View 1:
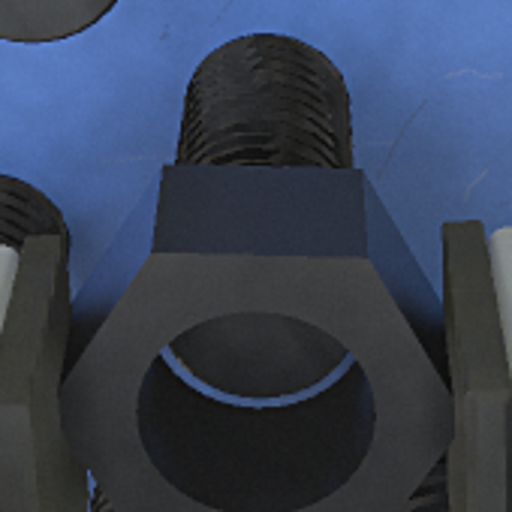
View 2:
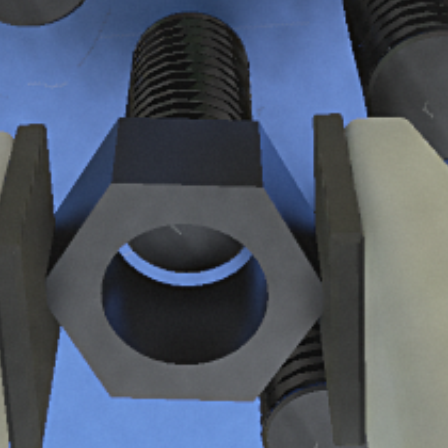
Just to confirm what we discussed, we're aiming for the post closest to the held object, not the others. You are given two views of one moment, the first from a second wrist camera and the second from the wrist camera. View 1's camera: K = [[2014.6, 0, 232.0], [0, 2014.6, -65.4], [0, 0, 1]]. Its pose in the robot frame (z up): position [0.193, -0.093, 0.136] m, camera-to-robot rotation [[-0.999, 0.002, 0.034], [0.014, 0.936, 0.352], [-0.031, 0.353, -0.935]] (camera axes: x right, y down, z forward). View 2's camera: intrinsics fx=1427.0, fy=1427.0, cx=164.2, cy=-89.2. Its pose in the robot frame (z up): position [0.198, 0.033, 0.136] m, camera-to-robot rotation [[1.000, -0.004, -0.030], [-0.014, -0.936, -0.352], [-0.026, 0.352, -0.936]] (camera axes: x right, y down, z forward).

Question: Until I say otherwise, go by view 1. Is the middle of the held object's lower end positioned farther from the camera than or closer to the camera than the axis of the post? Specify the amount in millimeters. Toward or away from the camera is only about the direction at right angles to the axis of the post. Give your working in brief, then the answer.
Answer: View 1: leading end at [259, 313], post at [258, 316]
View 2: leading end at [186, 220], post at [186, 216]
Let g be the gap along the axis, d the offset away from view 1's camera, and s the offset to the right in view 1
s ≈ 0.0 mm
In view 1 it looks -0.2 mm out along the axis: 0.52 g + 0.85 d = -0.2
In view 2 it looks 0.3 mm out along the axis: 0.54 g - 0.84 d - 0.01 s = 0.3
Solving: g = 0.1 mm, d = -0.3 mm
Answer: Closer, 0.3 mm

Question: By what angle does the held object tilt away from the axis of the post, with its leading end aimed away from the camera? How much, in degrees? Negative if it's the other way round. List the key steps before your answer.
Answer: If it were straight, the held object would be seen about 31° from end-on
It's seen about 31° from end-on
Its rear end leans 31 - 31 = 0°
Answer: 0
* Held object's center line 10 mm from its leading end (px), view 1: [255, 413]
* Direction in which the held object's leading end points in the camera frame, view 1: [0.03, -0.35, 0.94]
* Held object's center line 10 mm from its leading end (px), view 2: [184, 294]
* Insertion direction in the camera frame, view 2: [0.03, -0.35, 0.94]
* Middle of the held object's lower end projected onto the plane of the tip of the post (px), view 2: [186, 219]
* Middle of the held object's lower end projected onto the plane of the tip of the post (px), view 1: [259, 312]
